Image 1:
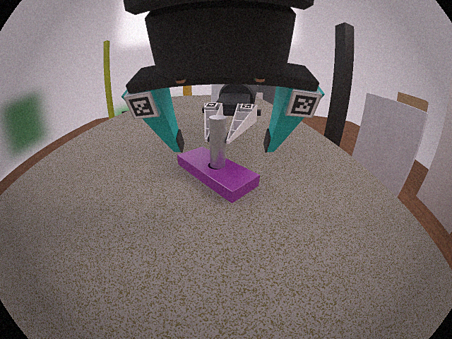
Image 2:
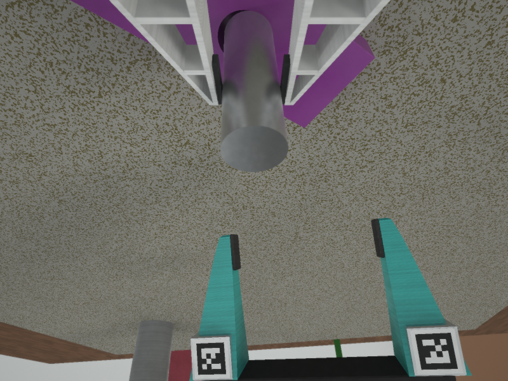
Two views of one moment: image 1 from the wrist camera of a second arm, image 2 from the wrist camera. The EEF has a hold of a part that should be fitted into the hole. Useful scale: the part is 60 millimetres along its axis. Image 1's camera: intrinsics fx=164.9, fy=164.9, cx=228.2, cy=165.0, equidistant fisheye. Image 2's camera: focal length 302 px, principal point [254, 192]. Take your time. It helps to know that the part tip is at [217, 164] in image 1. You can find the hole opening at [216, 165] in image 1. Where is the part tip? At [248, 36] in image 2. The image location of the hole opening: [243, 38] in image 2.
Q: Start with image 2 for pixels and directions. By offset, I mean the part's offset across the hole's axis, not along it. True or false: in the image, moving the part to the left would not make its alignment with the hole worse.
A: True

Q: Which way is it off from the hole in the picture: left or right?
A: Right

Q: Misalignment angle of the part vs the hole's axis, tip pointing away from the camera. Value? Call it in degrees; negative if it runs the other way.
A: -3

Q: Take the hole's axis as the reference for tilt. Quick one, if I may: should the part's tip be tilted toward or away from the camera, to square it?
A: Away

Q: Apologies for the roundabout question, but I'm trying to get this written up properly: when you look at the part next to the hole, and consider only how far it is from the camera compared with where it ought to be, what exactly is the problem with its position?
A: It's too close to the camera

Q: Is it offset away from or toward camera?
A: Toward

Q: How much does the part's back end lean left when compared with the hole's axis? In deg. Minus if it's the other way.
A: -1

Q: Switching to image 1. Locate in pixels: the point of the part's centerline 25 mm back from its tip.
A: [217, 146]

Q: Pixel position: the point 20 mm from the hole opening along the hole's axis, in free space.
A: [215, 150]

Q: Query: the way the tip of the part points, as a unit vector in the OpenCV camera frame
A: [-0.03, 0.85, 0.53]

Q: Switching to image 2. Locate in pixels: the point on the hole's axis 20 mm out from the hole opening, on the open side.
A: [243, 65]

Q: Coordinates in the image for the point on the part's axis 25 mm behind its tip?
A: [250, 74]

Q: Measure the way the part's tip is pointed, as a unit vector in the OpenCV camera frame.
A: [-0.04, -0.82, 0.57]

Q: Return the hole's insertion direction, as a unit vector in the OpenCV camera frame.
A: [-0.02, -0.79, 0.61]

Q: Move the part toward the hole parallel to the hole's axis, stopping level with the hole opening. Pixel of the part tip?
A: [248, 35]

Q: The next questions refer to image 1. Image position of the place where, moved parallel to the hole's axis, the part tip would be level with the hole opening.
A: [217, 165]
